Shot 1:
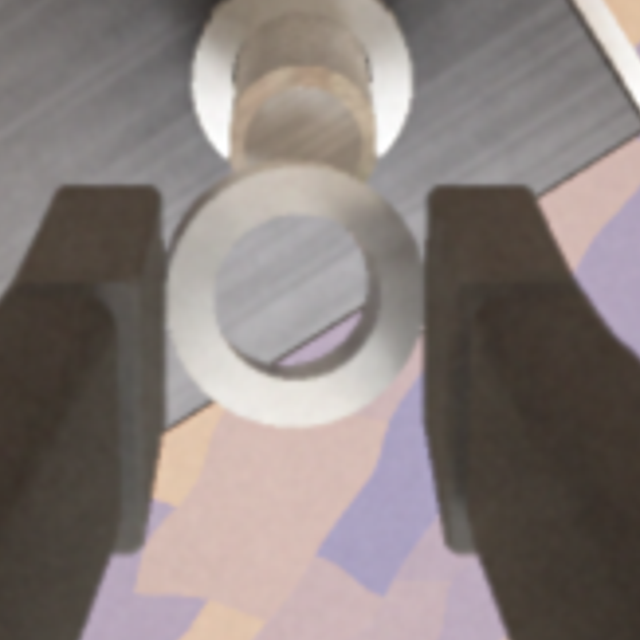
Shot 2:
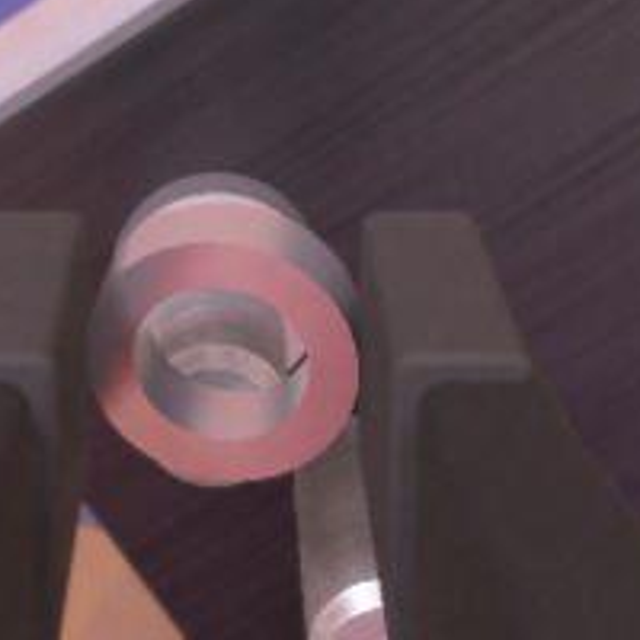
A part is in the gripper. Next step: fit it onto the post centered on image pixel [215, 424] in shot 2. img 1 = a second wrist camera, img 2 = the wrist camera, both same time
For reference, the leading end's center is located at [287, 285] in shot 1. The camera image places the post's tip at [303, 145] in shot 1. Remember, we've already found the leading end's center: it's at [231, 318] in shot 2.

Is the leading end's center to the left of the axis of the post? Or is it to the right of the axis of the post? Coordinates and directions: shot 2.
Right
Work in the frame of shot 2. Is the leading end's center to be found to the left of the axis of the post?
No
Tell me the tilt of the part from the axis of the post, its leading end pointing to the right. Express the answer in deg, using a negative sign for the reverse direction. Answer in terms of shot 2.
8
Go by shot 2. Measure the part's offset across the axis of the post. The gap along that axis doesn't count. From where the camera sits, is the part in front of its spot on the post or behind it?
in front
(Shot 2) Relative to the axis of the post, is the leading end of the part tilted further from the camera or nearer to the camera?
Nearer
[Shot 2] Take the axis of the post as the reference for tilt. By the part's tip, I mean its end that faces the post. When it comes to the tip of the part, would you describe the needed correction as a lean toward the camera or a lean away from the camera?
Away
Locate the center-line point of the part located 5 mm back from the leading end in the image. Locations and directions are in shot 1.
[296, 296]
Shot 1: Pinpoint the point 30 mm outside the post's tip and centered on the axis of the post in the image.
[305, 260]
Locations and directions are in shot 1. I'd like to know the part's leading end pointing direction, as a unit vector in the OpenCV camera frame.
[-0.14, -0.15, 0.98]
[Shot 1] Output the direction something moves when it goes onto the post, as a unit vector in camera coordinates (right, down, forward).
[0.00, -0.30, 0.95]
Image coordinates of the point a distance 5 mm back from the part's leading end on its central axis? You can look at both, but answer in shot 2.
[222, 357]
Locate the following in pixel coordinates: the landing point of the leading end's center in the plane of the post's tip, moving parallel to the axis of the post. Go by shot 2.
[231, 299]
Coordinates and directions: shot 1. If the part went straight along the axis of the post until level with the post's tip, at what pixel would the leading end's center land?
[287, 271]
